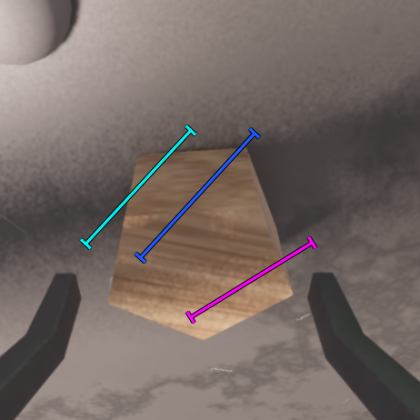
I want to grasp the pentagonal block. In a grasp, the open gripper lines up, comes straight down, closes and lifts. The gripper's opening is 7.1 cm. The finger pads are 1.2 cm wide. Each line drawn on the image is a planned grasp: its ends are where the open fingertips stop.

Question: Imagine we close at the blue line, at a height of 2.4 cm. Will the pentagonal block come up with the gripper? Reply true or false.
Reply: false
